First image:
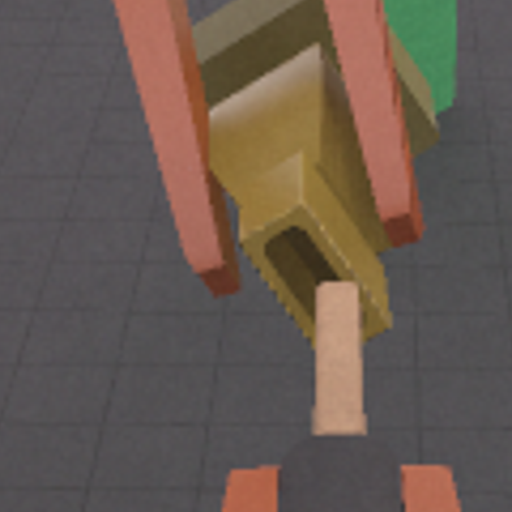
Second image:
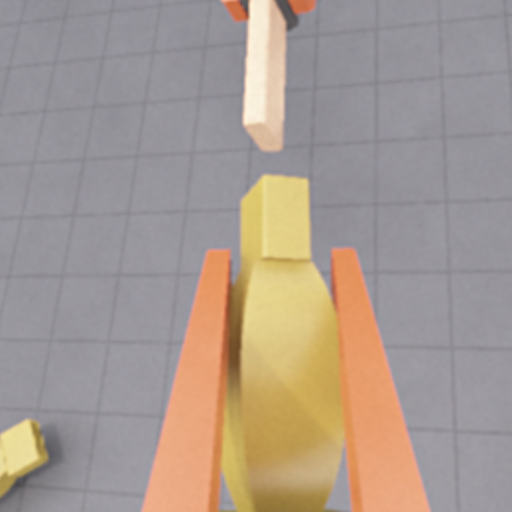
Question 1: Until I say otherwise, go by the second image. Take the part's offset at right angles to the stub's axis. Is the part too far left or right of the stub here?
right
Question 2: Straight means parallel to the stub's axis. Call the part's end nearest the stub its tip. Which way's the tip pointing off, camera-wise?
Toward the camera.
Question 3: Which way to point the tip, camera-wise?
Away from the camera.
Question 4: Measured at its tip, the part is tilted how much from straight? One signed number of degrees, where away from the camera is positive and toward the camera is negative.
-4°
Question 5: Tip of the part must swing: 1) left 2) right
2
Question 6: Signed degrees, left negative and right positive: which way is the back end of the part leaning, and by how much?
+3°
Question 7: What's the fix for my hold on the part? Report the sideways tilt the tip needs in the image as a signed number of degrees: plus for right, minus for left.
3°
